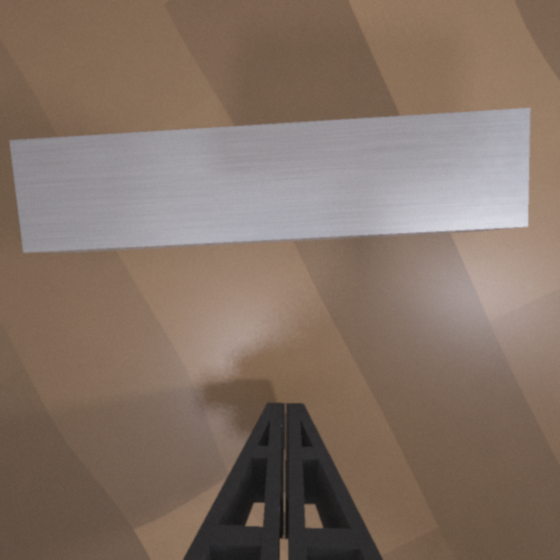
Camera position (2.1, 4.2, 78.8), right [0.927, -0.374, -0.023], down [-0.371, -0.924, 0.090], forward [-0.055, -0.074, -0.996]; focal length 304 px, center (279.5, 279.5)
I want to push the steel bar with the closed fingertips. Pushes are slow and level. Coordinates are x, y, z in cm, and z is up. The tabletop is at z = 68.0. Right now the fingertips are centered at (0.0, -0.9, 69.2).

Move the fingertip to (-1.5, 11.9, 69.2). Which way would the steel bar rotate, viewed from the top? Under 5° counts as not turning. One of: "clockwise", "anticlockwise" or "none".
clockwise
